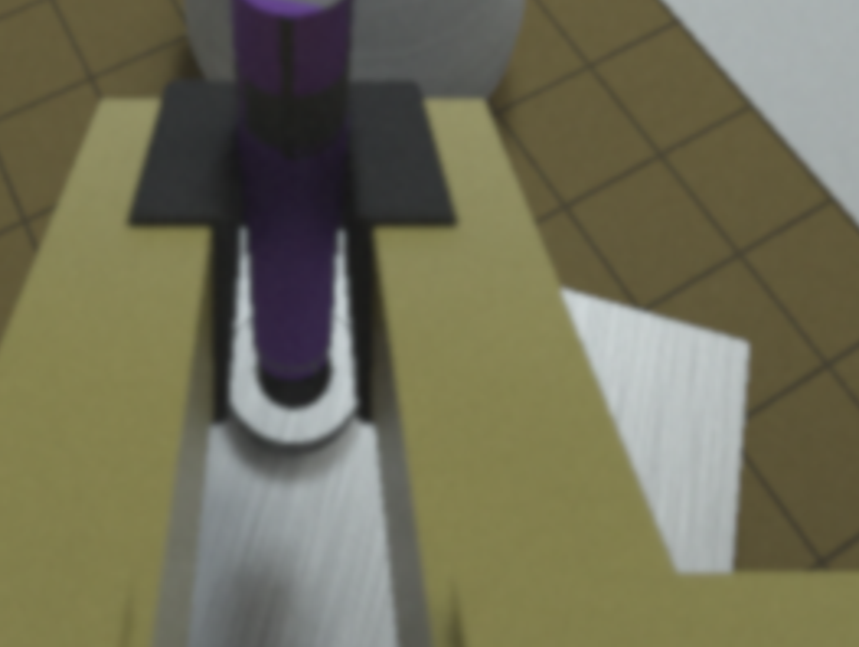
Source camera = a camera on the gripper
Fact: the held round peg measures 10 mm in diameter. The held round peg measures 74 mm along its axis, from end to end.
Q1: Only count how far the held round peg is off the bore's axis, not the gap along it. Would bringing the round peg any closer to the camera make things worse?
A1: Yes
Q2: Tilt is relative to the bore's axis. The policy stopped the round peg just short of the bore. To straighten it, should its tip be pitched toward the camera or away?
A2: Its tip should be pitched away from the camera.
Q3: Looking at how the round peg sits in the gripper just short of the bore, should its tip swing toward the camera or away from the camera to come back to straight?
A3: Its tip should swing 2° away from the camera.
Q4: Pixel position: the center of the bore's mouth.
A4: (293, 369)
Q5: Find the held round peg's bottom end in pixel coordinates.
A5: (292, 337)
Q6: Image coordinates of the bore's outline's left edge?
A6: (256, 369)
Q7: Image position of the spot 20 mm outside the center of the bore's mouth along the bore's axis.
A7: (294, 316)
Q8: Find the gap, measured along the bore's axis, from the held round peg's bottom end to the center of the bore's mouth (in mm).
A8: 24.2 mm
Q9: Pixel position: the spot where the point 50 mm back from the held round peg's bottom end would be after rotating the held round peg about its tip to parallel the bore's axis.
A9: (292, 140)
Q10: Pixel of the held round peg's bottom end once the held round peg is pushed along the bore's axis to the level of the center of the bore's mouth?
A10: (292, 400)
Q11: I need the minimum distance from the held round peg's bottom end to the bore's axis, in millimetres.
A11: 4.1 mm
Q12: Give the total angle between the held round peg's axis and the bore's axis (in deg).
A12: 2 degrees
